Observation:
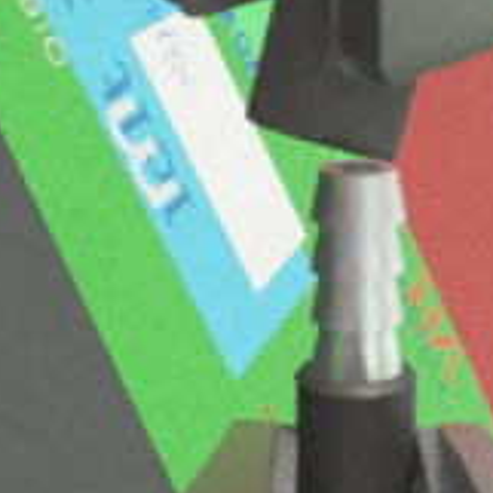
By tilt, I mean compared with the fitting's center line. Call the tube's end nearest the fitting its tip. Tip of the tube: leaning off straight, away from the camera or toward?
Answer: Toward
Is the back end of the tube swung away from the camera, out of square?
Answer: Yes
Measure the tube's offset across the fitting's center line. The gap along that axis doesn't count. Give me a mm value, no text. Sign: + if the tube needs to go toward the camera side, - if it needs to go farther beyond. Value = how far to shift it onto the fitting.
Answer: -3.2
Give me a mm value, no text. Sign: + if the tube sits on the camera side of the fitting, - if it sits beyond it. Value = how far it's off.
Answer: 3.2
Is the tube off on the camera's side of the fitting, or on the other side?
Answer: the camera's side
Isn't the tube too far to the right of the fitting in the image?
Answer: No
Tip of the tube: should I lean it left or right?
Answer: Right.
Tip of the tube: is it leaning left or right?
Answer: Left.
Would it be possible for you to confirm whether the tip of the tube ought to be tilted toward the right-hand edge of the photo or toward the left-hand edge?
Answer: It ought to be tilted toward the right-hand edge.
